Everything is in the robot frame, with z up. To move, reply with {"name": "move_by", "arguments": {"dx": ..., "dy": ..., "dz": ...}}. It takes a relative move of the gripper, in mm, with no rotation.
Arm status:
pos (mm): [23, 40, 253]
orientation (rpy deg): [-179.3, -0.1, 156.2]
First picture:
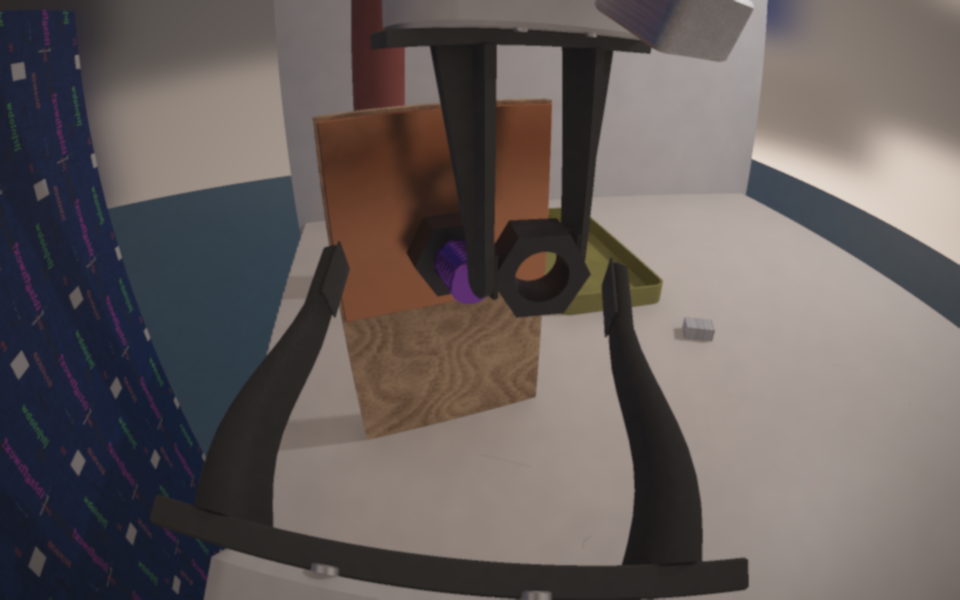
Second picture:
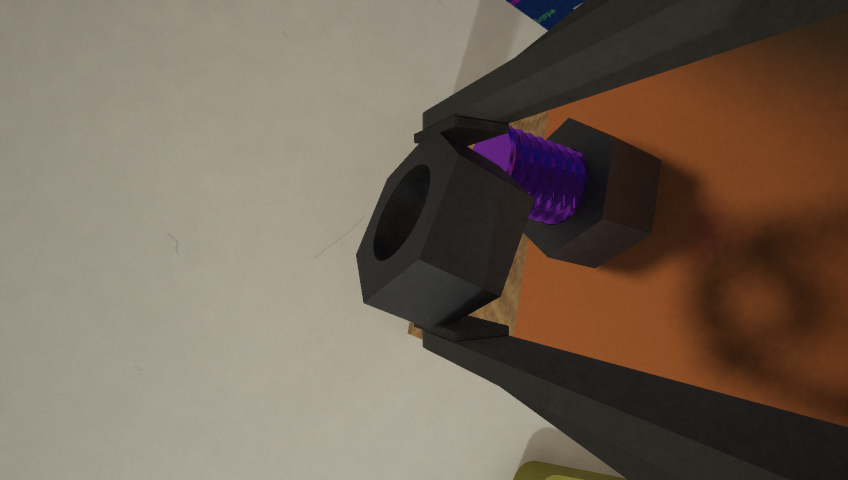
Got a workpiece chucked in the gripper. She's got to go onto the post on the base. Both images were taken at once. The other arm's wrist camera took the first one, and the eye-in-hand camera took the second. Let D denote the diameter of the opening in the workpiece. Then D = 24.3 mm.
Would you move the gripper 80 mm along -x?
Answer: {"name": "move_by", "arguments": {"dx": -80, "dy": 0, "dz": 0}}
